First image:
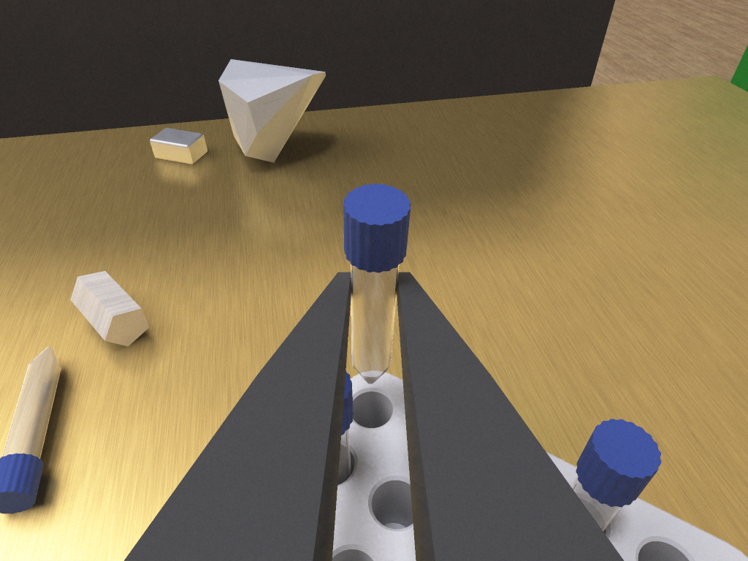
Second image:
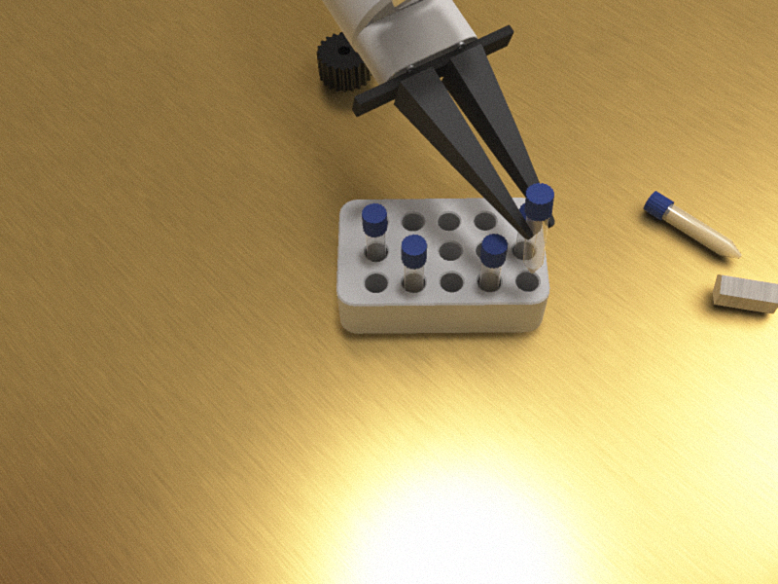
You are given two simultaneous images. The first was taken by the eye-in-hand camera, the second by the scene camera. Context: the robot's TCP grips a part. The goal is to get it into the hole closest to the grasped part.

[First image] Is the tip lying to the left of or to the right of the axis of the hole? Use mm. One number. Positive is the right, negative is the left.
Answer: -0.3
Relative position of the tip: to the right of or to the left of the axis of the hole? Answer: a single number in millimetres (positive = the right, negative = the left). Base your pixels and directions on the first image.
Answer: -0.3
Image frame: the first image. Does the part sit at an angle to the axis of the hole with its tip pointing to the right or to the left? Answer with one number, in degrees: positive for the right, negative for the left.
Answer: -1
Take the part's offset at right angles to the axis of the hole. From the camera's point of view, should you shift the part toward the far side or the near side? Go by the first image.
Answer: The near side
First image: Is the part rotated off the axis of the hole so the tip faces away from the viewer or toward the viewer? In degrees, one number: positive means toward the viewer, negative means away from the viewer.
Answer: -4
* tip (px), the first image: (370, 380)
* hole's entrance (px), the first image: (371, 407)
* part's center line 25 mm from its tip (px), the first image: (372, 330)
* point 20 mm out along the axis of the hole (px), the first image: (371, 369)
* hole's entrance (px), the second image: (527, 280)
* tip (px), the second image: (532, 271)
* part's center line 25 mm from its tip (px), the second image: (534, 245)
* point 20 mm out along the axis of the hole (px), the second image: (531, 262)
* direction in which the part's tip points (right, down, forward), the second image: [0.08, 0.57, 0.82]
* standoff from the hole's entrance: 12.4 mm
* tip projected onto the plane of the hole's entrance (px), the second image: (529, 282)
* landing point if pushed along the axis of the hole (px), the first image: (370, 402)
